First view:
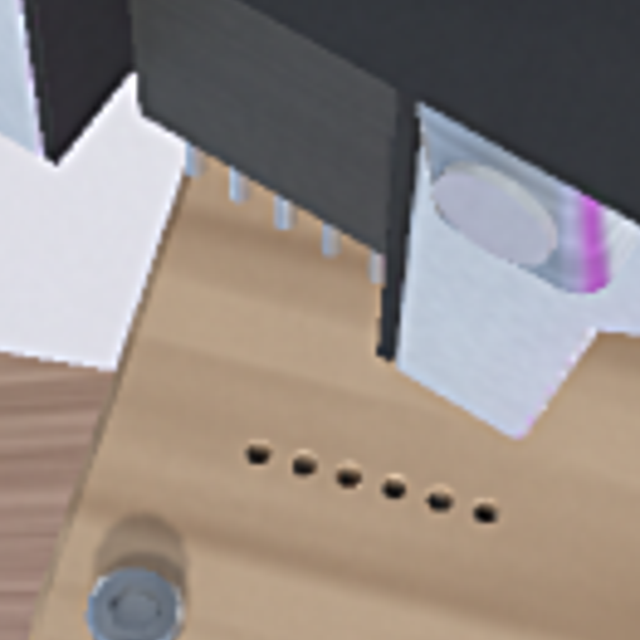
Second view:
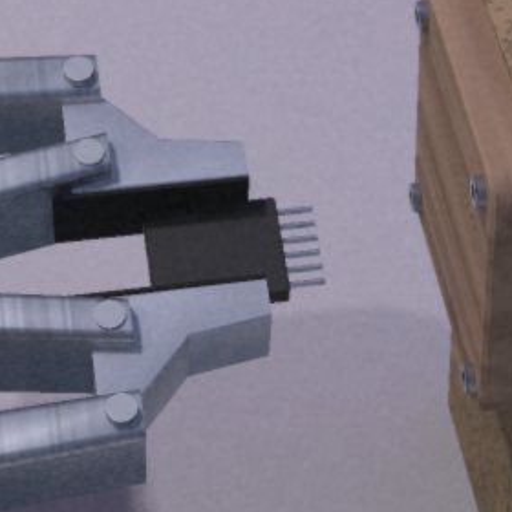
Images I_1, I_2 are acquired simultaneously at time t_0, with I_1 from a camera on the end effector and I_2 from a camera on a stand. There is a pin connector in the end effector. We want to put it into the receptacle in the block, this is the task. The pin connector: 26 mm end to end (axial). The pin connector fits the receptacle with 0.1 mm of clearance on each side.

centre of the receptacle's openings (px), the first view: (371, 481)
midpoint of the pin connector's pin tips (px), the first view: (308, 234)
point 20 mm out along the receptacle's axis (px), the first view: (386, 318)
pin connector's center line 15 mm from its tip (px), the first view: (314, 66)
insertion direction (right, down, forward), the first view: [-0.03, 0.48, 0.88]
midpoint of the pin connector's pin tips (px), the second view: (318, 244)
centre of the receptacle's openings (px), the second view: (466, 202)
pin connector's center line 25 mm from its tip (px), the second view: (153, 263)
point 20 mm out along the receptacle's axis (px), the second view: (338, 216)
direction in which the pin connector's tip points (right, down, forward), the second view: [0.98, -0.10, 0.16]
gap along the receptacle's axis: 24 mm
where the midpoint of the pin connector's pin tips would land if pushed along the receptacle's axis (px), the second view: (472, 227)
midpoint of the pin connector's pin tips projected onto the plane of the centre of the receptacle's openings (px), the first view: (302, 438)

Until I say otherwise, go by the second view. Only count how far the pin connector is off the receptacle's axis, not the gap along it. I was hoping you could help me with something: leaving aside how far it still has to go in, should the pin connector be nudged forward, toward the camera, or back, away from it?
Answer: back

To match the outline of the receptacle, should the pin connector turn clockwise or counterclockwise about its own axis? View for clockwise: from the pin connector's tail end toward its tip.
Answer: counterclockwise
